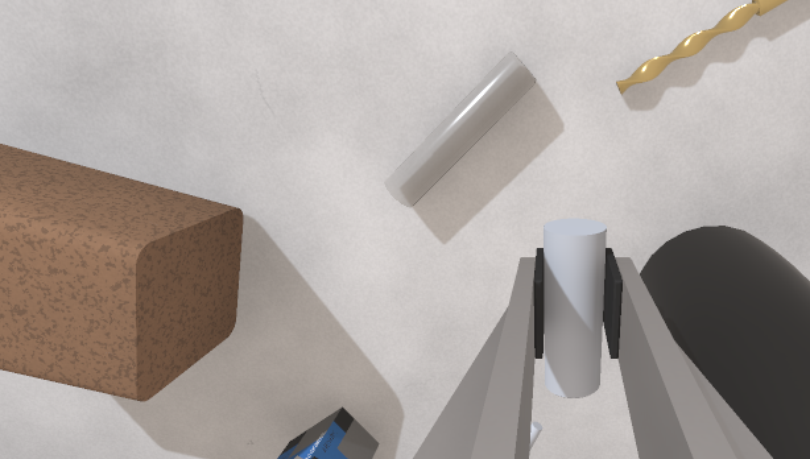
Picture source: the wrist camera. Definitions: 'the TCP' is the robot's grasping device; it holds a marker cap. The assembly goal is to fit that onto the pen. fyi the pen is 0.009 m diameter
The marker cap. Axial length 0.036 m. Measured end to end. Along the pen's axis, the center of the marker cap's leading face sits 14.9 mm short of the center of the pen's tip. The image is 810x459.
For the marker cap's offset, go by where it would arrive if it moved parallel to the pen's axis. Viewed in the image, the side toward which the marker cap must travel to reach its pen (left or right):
Left
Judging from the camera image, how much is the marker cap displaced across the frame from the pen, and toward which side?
0.9 mm toward the right
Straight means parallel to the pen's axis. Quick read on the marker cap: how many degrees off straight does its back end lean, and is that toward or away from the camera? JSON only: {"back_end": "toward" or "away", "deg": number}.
{"back_end": "toward", "deg": 12.1}
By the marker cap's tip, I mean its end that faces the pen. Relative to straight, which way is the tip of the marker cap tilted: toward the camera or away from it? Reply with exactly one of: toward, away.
away
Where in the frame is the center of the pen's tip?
[537, 425]
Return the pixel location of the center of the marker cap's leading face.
[572, 383]
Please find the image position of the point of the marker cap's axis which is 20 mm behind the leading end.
[573, 302]
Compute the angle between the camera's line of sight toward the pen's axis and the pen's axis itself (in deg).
58.5
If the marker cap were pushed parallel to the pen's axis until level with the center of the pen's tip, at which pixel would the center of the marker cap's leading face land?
[539, 430]
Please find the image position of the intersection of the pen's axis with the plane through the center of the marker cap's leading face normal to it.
[570, 378]
